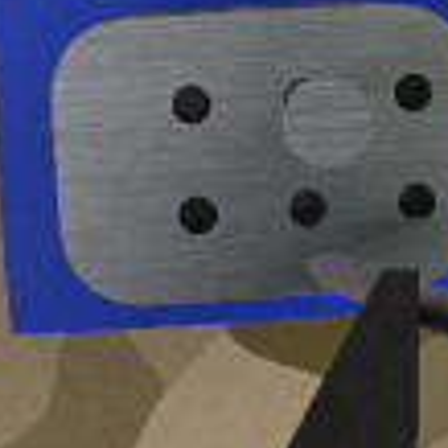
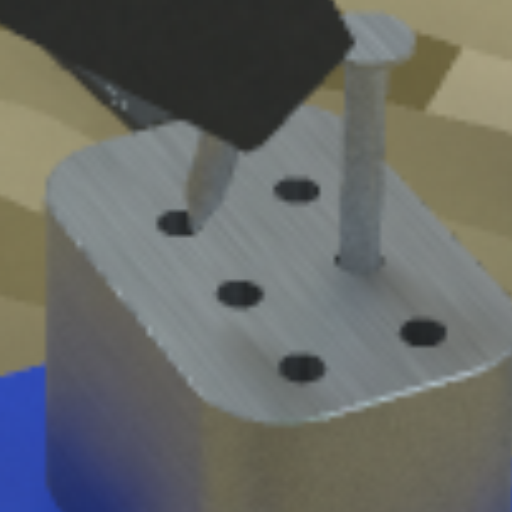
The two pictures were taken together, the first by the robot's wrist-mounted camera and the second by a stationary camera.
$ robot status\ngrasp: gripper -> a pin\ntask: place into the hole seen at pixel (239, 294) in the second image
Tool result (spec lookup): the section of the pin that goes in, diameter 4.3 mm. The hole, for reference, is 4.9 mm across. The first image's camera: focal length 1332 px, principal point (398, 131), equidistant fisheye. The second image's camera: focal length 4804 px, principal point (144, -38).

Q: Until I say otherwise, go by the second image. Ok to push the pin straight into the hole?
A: No. Swing the pin's tail end 10 degrees left and 19 degrees away from the camera, pivoting on its tip. Shift the pin 5 mm right and 1 mm away from the camera. Then guide it straight in.
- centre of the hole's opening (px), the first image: (308, 208)
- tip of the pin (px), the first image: (307, 261)
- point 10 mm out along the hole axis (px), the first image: (316, 223)
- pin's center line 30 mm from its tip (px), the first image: (441, 311)
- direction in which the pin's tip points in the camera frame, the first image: [-0.50, -0.08, 0.86]
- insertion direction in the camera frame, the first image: [-0.16, -0.11, 0.98]
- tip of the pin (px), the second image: (194, 228)
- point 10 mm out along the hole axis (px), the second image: (241, 215)
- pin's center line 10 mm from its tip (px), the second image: (211, 172)
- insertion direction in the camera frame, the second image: [-0.01, 0.84, 0.54]
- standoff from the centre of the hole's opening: 9 mm
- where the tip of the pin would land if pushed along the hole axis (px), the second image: (192, 299)
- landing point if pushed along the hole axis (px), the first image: (300, 246)
